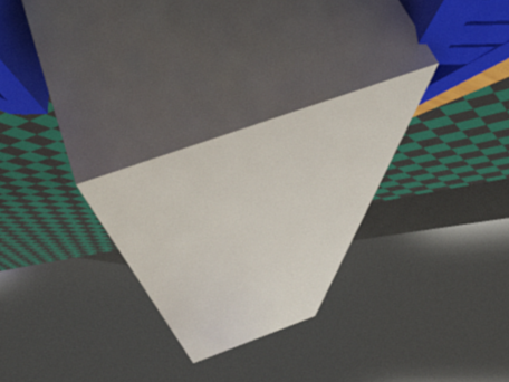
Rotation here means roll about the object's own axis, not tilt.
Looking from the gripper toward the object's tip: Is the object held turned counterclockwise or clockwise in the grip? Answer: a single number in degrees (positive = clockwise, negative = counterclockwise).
-19.7
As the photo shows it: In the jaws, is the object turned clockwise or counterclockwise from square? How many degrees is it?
counterclockwise, 19.7°
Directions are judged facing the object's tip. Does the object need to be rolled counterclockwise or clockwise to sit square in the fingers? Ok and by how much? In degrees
counterclockwise, 19.7°
